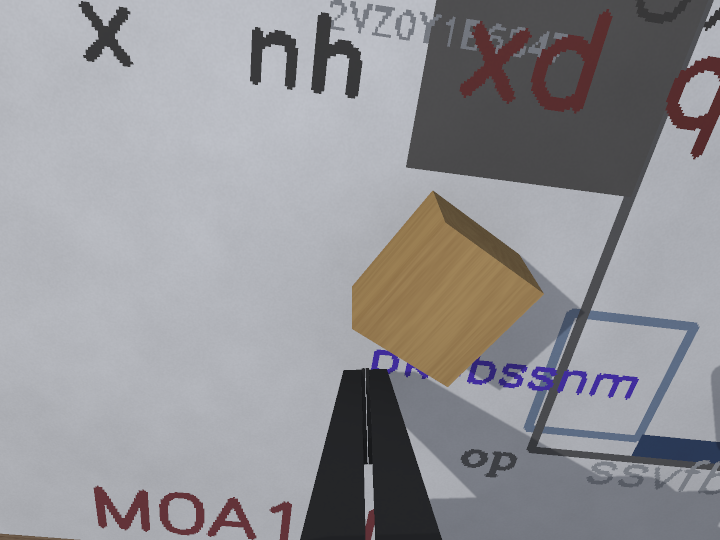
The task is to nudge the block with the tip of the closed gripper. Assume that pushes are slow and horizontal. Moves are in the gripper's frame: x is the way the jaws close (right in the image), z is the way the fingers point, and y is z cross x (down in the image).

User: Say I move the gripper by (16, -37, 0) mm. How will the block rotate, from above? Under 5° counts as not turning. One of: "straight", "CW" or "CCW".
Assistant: CW

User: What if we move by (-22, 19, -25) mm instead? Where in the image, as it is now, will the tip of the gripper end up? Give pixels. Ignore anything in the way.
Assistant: (298, 479)

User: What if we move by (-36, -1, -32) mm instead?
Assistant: (244, 453)
